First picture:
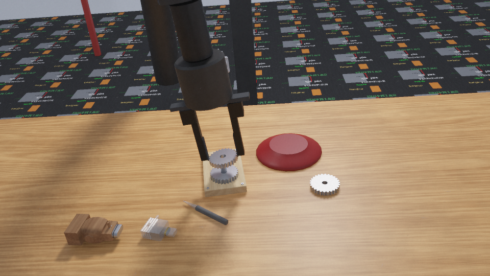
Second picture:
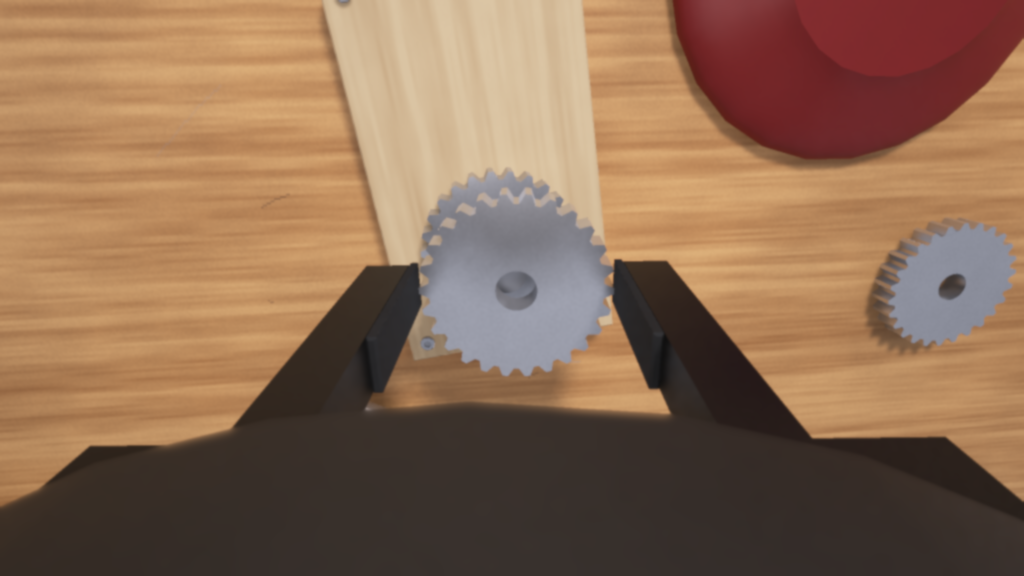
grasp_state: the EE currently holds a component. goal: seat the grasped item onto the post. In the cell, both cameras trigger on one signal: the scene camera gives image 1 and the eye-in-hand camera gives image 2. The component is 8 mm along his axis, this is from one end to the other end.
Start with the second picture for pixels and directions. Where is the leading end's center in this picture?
(516, 279)
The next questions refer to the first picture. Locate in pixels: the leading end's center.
(223, 160)
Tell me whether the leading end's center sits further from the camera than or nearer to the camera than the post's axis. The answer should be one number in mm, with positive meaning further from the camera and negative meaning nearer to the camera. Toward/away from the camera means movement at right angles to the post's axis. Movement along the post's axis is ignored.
-0.6
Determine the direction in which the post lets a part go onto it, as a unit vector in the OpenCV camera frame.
[0.07, 0.85, 0.52]
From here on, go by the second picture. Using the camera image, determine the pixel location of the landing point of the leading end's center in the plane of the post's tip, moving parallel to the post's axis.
(515, 275)
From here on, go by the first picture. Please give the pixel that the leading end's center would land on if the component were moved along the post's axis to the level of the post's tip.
(224, 161)
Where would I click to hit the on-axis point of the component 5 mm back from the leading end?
(223, 157)
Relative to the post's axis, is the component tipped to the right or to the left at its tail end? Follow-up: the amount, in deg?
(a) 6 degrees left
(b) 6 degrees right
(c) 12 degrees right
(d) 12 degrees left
a
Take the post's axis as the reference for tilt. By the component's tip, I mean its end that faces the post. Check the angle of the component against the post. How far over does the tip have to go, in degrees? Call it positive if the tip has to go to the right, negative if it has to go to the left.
-6°
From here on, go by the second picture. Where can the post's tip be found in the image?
(507, 275)
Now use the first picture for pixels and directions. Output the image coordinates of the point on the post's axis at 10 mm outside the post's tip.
(222, 156)
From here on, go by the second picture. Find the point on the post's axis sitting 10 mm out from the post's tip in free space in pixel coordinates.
(511, 290)
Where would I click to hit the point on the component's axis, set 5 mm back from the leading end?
(516, 287)
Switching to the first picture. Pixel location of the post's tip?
(222, 161)
